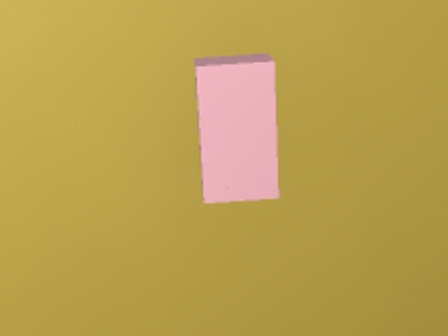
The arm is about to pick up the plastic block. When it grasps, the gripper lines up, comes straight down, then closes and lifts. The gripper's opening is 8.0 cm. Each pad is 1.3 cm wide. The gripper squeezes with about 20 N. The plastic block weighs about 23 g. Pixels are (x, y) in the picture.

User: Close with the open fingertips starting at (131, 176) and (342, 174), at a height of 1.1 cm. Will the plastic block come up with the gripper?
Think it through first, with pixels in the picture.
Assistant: Way in: clear.
The fingers overlap it by 0.7 cm from their tips.
Width at the pads: 2.8 cm
Once gripped, the pads press on it head-on.
Weight: about 23 g
Center of mass: (236, 127), 1.8 cm horizontally from the middle of where it's gripped
The pads can hold that.
Answer: Yes
